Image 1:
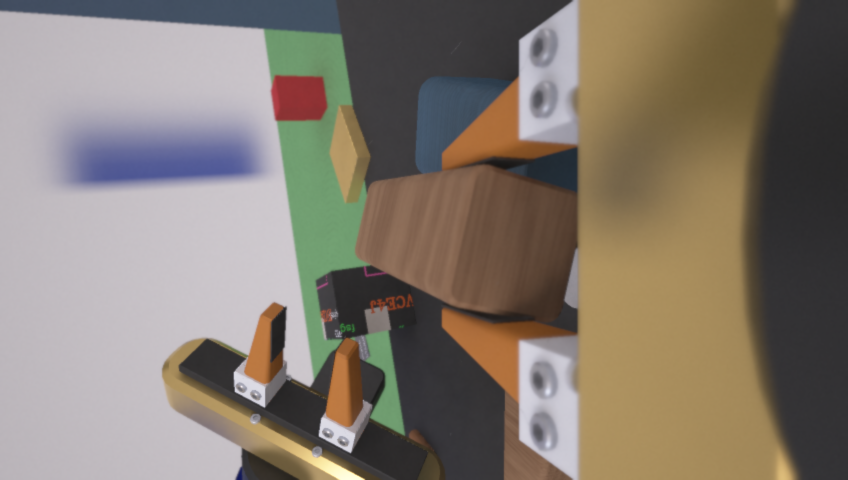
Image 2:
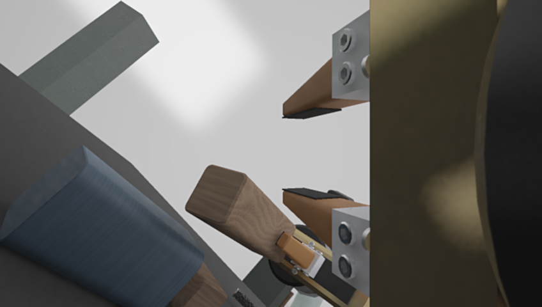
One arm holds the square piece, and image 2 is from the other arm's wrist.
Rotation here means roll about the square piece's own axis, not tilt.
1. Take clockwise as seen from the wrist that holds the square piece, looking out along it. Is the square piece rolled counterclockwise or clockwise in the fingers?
Clockwise
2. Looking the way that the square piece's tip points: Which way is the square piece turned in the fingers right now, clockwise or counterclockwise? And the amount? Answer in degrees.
Clockwise, 12 degrees
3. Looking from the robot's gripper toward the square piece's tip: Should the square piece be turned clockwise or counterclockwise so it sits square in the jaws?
Counterclockwise
